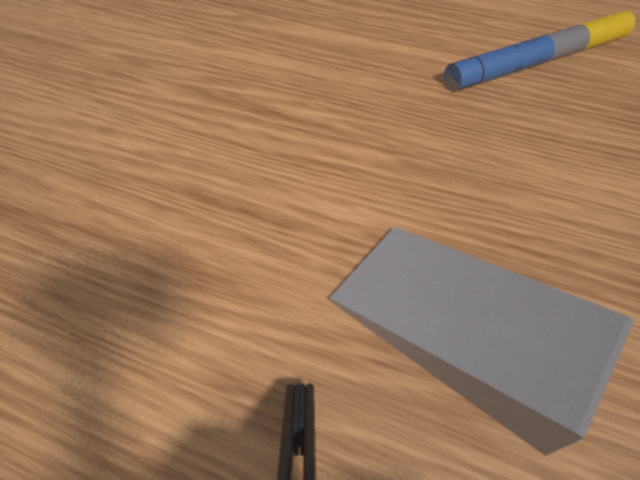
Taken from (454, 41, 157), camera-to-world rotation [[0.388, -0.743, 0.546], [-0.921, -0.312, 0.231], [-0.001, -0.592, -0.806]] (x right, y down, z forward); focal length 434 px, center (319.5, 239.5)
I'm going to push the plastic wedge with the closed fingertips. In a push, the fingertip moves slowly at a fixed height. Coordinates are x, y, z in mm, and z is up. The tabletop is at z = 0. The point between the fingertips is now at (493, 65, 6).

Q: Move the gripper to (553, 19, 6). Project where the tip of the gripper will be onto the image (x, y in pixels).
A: (470, 298)

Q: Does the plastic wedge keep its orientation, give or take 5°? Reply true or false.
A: false

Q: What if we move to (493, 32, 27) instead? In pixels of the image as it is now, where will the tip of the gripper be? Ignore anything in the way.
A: (401, 420)
